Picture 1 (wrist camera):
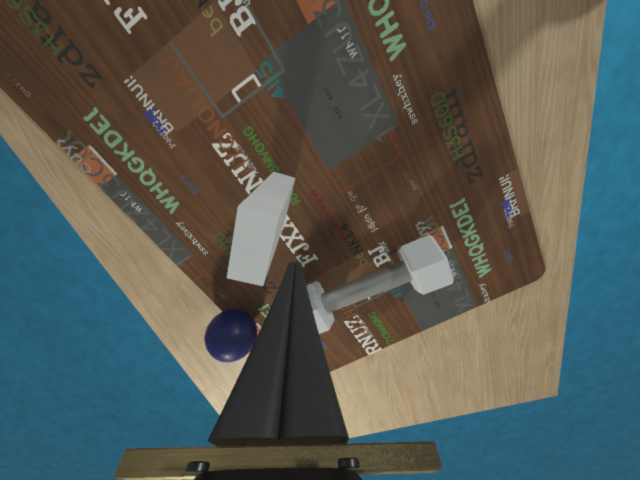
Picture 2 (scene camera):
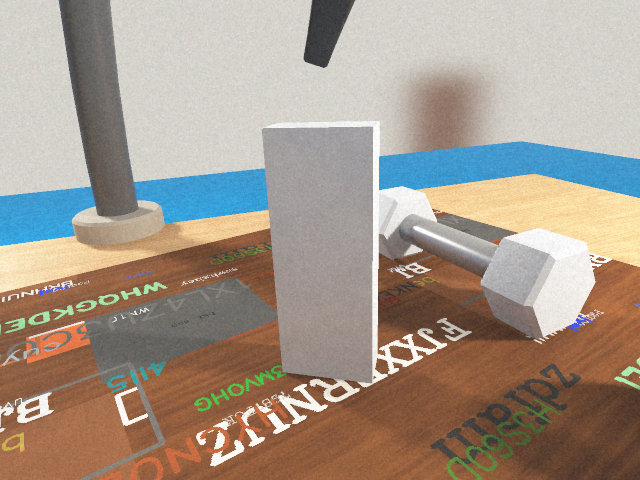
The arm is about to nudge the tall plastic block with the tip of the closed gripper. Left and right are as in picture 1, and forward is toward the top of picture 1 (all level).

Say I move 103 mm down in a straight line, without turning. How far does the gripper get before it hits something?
About 89 mm
